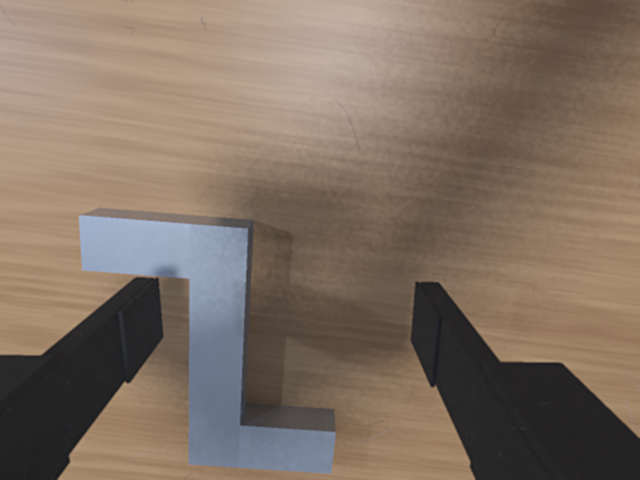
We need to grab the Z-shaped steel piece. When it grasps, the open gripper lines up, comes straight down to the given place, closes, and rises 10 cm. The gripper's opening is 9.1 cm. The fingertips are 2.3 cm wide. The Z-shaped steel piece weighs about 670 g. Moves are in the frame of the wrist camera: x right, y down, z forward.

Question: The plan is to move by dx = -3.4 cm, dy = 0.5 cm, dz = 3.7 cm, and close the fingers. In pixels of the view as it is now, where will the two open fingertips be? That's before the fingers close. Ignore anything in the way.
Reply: (117, 304) and (319, 308)

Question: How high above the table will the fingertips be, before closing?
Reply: 1.1 cm

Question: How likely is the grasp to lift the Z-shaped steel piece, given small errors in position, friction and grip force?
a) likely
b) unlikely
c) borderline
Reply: a
